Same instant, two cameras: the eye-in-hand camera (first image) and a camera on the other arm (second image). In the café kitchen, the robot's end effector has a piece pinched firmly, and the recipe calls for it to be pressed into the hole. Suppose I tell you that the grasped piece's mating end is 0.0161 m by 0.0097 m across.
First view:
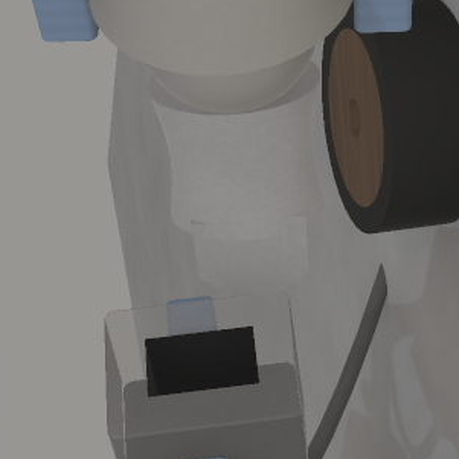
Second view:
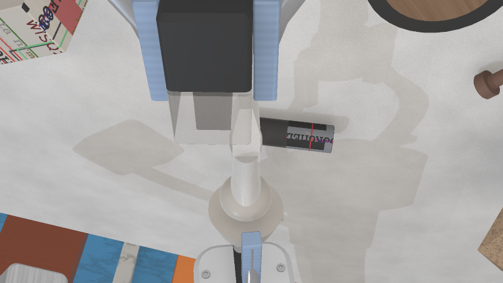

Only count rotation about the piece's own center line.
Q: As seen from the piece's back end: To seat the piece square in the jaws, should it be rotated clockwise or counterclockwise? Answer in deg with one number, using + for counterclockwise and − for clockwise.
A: -4
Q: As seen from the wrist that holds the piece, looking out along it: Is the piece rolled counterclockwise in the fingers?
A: yes
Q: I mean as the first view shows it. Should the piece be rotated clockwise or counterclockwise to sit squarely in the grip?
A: clockwise
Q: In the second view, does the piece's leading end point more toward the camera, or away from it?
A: toward
